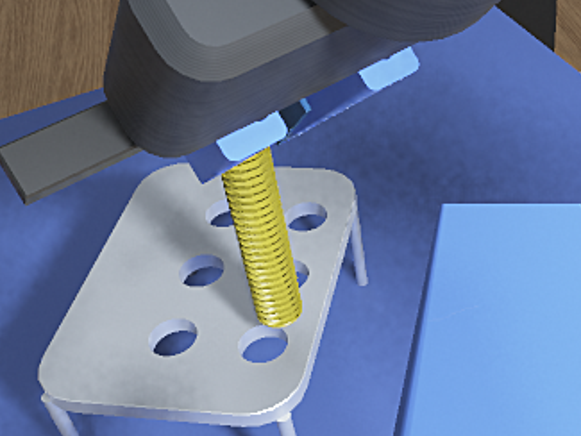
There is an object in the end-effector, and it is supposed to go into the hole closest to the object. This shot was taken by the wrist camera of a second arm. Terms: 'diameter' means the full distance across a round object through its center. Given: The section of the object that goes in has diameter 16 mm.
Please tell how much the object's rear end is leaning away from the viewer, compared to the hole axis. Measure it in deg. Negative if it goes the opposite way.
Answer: 0
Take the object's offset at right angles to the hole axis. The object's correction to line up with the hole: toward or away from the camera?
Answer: Toward
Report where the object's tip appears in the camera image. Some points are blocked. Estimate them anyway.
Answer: (279, 311)
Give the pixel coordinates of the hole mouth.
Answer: (263, 343)
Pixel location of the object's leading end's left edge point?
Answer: (259, 317)
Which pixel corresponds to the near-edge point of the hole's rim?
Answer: (267, 361)
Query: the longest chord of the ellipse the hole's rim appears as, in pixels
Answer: 51
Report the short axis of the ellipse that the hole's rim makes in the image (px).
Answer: 37
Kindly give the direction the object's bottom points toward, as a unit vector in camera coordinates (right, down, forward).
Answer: [0.05, 0.73, 0.68]
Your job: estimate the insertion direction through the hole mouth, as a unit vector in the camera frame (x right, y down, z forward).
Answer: [0.06, 0.73, 0.69]
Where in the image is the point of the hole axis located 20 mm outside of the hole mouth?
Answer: (252, 304)
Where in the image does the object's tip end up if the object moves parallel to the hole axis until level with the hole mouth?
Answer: (284, 331)
